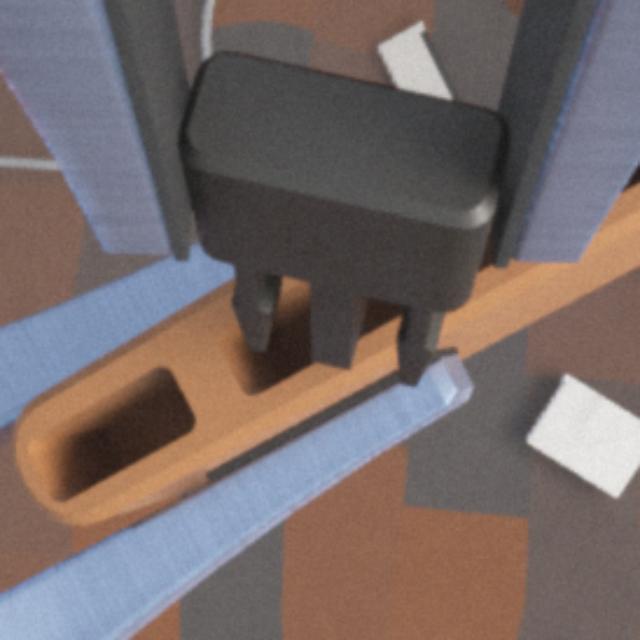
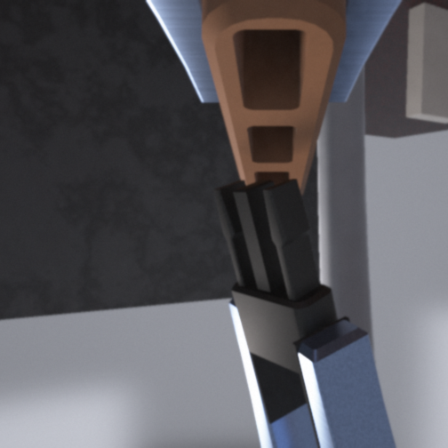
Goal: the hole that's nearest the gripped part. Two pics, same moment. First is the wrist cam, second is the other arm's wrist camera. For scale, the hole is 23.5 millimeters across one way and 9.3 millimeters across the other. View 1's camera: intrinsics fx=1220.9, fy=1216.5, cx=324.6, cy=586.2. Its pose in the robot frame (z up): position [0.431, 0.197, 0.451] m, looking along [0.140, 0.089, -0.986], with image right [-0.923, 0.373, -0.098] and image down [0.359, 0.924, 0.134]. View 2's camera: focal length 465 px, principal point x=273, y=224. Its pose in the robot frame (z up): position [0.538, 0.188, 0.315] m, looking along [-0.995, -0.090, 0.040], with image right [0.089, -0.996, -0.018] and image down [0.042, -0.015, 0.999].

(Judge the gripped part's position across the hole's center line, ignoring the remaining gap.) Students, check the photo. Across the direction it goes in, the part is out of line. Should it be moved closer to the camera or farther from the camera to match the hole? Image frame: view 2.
Closer
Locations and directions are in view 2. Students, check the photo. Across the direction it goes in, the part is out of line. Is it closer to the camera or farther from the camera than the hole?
Farther
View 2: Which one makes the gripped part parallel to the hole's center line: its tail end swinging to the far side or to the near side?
Near side
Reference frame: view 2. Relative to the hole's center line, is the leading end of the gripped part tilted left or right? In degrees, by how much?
13.4° left
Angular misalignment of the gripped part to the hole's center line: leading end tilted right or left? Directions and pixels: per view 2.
Left
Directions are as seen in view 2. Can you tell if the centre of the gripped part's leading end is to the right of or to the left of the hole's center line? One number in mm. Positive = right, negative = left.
-4.0
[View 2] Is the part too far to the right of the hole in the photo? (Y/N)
N
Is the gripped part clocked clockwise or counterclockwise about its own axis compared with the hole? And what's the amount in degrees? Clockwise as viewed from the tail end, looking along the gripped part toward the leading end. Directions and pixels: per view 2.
38.7° clockwise
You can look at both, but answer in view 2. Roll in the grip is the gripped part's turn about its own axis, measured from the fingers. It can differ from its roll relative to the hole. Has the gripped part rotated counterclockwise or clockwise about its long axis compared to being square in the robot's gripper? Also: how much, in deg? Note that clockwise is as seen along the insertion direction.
12.6° clockwise
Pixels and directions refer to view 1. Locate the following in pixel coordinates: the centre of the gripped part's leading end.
x=339, y=336
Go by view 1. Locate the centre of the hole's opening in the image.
x=310, y=321
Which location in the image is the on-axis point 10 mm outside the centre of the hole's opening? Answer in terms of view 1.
x=284, y=321
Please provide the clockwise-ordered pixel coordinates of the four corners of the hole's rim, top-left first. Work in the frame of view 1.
x=212, y=333, x=378, y=236, x=413, y=308, x=247, y=401
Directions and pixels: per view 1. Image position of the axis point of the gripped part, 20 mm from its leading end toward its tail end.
x=341, y=257
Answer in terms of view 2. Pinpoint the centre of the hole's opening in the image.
x=272, y=146
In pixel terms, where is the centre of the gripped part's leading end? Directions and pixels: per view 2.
x=253, y=184
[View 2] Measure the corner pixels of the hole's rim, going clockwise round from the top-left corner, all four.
x=246, y=125, x=297, y=125, x=292, y=163, x=252, y=163
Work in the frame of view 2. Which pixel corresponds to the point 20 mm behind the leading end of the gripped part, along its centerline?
x=273, y=270
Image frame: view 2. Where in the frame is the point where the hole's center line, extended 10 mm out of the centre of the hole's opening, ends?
x=272, y=193
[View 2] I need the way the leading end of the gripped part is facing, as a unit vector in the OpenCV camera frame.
[-0.22, -0.94, -0.26]
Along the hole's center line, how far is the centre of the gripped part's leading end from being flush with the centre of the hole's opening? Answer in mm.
7.0 mm
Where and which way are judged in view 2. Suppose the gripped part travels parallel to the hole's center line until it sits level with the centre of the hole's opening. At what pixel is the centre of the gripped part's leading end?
x=253, y=152
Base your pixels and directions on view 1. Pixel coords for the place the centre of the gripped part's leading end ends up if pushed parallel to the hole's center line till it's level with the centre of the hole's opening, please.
x=355, y=335
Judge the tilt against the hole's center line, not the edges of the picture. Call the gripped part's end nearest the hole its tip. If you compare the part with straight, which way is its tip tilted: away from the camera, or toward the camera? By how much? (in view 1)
Away from the camera, 16.6 degrees
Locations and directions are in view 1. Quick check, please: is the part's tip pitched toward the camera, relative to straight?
No
